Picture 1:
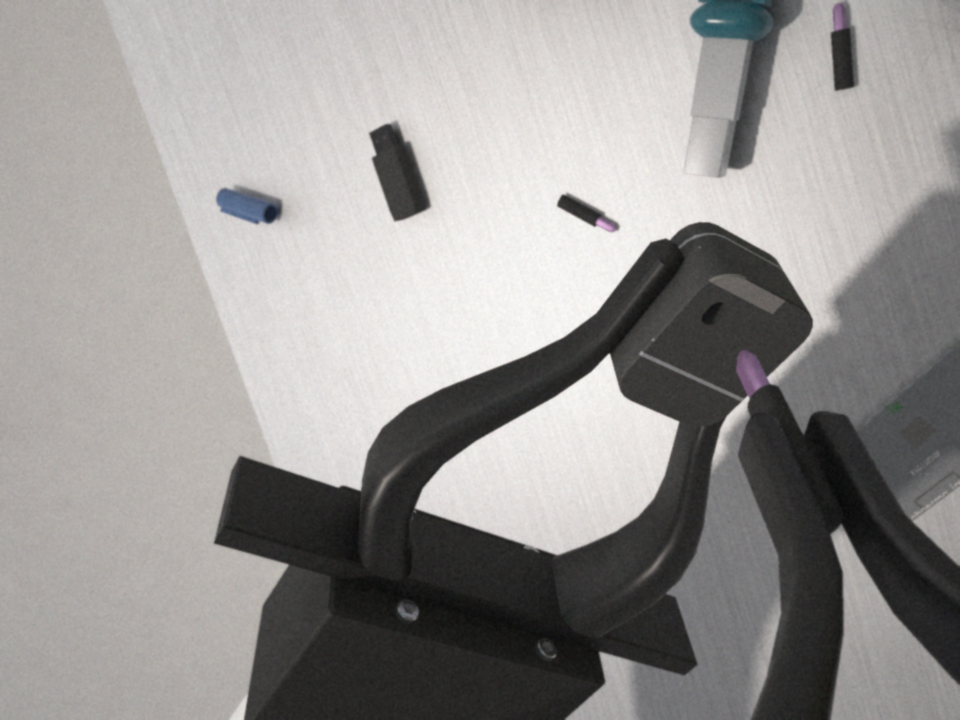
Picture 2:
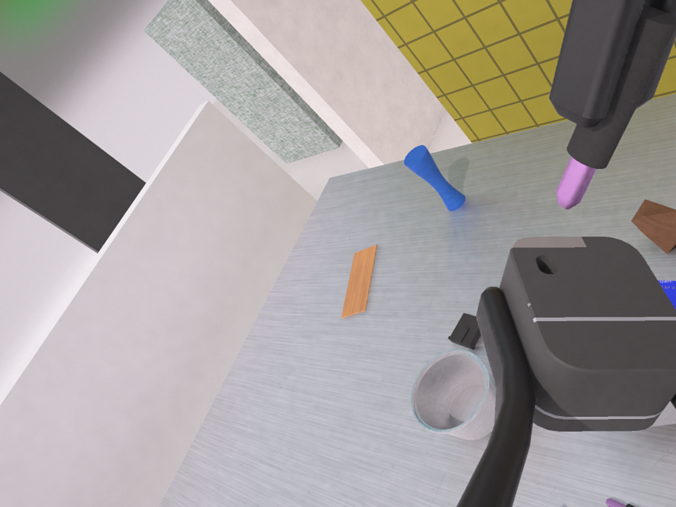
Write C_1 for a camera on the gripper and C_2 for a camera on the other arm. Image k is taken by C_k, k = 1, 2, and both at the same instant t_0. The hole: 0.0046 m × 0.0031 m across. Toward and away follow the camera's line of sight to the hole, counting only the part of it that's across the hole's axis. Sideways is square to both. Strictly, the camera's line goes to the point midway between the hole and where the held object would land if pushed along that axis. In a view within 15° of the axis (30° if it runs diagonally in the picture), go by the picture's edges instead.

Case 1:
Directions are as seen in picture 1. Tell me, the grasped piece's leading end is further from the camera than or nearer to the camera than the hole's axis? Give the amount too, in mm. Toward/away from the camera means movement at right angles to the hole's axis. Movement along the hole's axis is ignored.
0.5 mm nearer
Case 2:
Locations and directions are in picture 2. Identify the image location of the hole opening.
(546, 264)
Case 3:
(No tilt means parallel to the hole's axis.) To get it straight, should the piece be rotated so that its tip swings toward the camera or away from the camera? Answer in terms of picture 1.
Away from the camera
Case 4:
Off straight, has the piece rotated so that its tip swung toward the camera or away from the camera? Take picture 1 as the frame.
Toward the camera
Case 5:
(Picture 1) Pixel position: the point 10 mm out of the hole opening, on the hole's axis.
(733, 353)
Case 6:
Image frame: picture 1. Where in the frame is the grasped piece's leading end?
(742, 355)
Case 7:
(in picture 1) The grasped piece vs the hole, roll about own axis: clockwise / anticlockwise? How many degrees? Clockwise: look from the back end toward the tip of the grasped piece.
30 degrees anticlockwise
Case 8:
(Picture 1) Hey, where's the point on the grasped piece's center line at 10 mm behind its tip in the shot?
(766, 405)
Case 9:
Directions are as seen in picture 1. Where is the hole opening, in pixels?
(714, 313)
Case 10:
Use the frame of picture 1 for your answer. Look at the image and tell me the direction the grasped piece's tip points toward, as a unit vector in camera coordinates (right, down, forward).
[-0.09, -0.69, 0.72]
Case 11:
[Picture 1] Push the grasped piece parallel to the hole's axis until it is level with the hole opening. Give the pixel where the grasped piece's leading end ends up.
(720, 308)
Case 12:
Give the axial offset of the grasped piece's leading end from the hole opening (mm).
11.7
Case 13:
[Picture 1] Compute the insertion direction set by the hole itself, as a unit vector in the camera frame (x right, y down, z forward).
[-0.05, -0.64, 0.77]
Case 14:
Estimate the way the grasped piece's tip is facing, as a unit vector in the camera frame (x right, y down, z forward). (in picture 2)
[-0.08, 0.71, 0.70]
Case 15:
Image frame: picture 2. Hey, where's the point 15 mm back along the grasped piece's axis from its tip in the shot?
(603, 119)
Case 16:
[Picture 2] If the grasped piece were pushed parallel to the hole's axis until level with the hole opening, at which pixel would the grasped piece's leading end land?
(544, 259)
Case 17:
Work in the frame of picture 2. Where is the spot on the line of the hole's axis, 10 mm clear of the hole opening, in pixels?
(563, 218)
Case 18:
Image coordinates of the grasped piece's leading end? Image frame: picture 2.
(564, 204)
